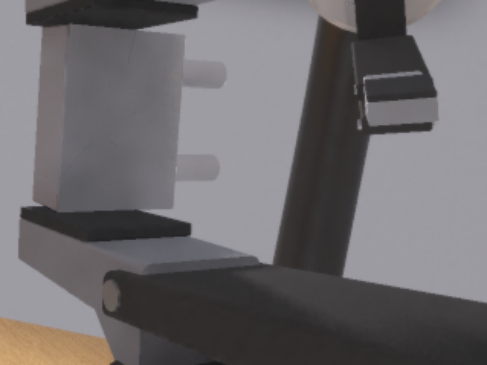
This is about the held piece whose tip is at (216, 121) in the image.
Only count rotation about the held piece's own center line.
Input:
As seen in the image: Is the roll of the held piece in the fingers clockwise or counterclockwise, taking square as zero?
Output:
Clockwise
